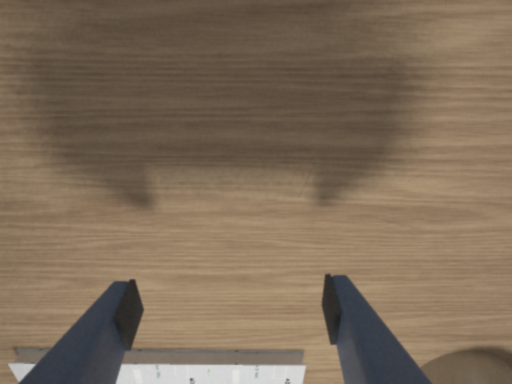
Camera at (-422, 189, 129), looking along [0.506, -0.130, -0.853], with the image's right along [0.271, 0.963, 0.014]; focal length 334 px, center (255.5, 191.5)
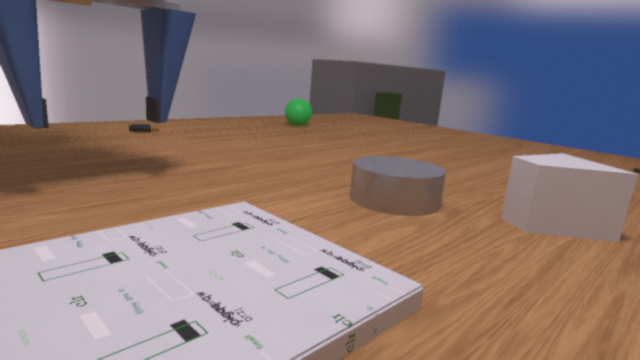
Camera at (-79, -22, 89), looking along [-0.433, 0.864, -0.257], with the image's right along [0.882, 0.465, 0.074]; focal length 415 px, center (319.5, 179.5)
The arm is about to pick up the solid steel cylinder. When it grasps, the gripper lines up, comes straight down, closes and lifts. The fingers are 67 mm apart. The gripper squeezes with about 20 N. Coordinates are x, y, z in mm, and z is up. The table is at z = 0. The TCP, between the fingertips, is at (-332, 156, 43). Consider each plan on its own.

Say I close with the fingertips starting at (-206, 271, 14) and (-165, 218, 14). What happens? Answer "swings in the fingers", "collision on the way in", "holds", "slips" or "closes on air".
slips

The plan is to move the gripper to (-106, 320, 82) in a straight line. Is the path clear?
Yes.

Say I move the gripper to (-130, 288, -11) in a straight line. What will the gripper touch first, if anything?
The solid steel cylinder

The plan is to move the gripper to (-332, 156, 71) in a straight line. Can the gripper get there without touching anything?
Yes
